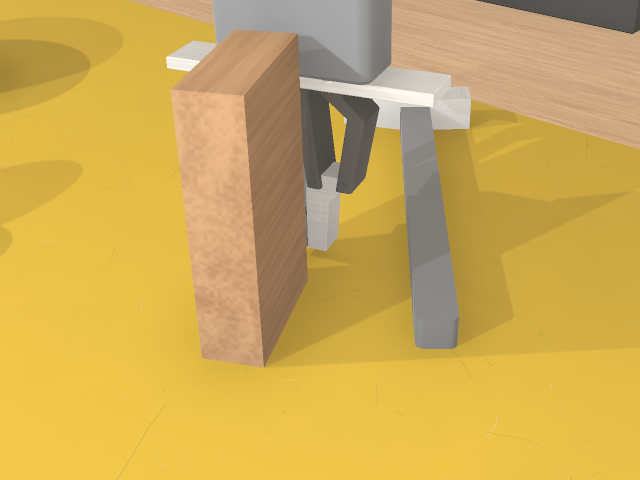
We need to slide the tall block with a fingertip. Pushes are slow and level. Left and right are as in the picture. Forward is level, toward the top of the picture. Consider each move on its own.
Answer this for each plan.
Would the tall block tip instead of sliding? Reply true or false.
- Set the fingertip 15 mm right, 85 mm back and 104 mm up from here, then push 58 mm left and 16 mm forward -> true
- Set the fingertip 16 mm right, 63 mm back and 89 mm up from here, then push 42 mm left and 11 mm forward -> true
